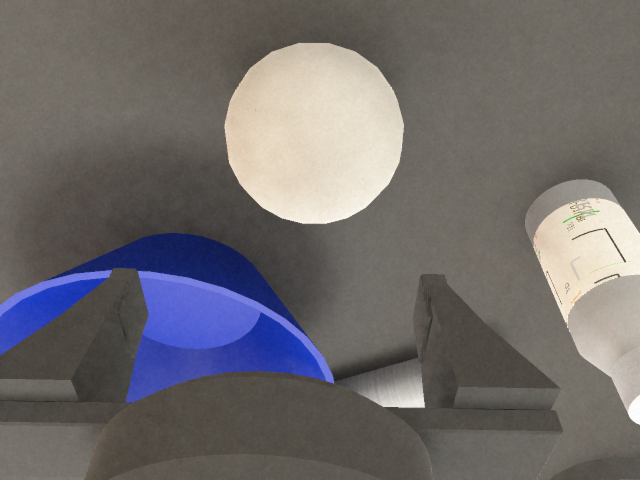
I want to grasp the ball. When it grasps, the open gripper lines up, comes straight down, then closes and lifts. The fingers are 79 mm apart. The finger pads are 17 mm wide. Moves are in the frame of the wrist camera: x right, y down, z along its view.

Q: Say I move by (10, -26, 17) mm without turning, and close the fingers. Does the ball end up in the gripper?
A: No
